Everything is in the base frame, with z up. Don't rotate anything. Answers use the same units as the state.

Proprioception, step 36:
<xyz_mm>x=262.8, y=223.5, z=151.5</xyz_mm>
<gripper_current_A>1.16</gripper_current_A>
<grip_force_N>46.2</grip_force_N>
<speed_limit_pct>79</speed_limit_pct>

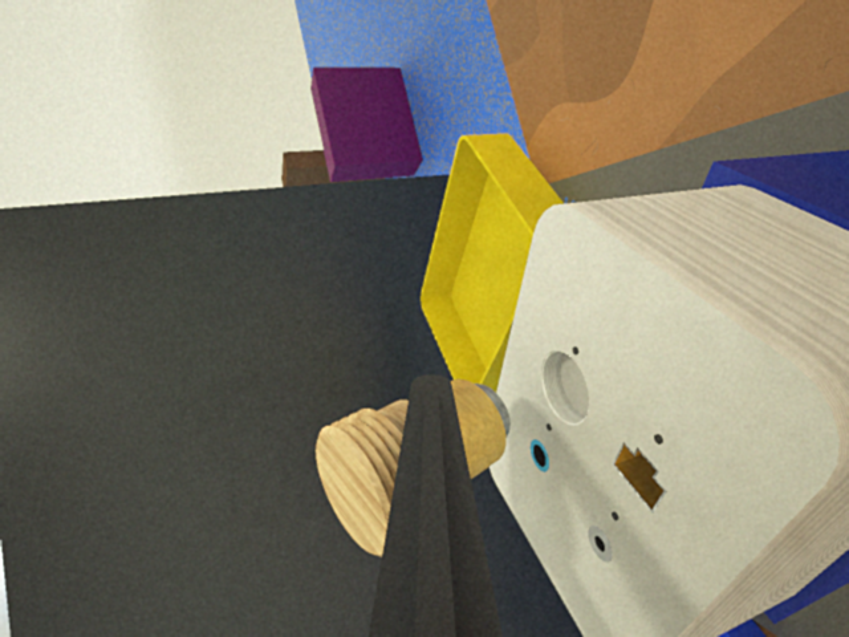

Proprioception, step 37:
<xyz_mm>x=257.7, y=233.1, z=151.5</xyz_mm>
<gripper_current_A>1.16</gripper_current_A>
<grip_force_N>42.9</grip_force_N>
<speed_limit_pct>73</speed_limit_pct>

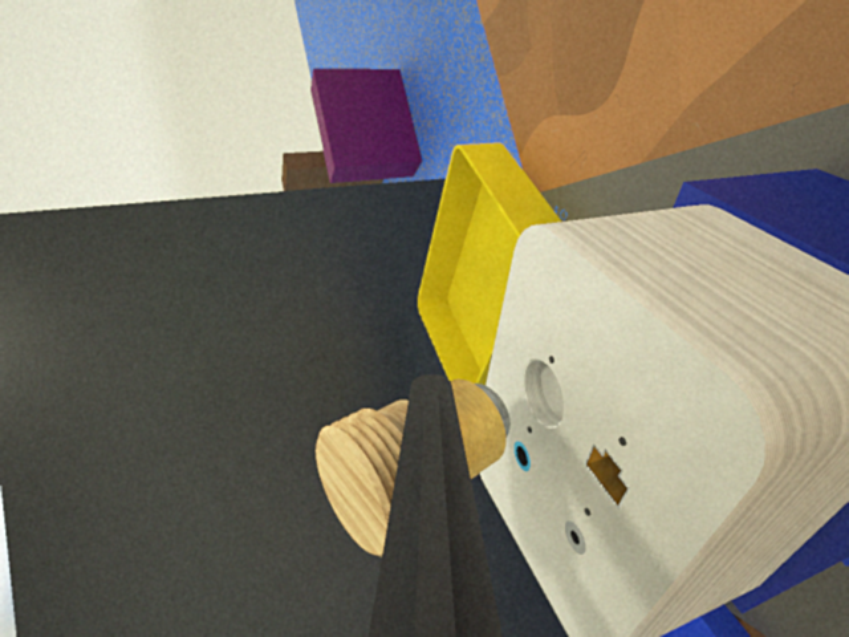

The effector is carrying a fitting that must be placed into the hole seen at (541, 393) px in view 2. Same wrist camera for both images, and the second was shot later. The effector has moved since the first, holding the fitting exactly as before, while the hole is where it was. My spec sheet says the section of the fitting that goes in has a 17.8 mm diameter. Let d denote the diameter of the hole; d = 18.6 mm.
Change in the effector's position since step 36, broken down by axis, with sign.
x=-5.1, y=9.6, z=0.0

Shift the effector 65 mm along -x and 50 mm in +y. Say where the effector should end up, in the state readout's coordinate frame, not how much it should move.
x=192.7, y=283.1, z=151.5

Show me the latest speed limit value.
73%
